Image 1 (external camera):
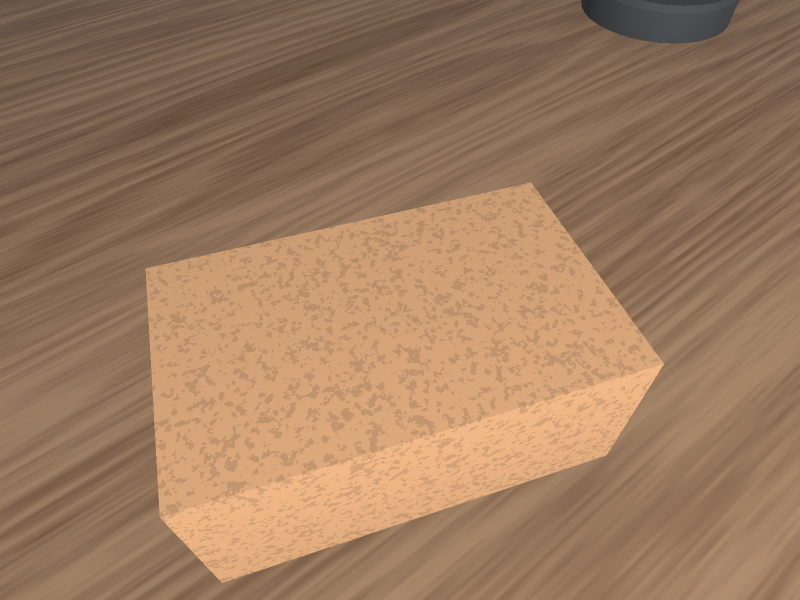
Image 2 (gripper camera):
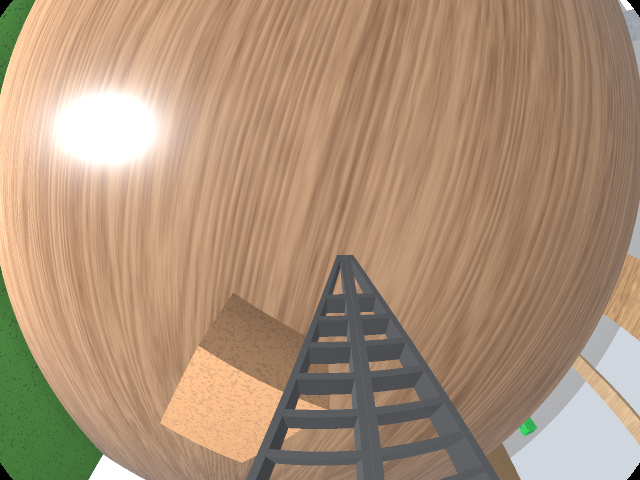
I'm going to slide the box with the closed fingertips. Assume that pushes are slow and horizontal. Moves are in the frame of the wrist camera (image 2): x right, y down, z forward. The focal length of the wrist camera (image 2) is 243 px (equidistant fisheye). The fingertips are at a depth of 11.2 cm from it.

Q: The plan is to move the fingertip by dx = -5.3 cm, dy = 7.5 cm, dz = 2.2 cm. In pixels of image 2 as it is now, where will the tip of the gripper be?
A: (253, 372)

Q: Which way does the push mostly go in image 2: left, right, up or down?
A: down

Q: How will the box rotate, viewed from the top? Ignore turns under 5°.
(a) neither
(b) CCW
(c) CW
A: a

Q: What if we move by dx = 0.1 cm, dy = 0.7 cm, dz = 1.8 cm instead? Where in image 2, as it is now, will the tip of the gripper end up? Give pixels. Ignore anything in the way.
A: (342, 270)

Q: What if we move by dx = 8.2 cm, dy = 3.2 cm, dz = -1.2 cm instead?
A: (496, 317)

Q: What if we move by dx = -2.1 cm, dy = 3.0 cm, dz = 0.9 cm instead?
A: (302, 315)

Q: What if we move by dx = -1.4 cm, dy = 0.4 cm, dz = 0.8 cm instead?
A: (315, 266)

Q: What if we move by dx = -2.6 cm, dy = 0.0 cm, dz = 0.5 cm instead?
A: (289, 259)
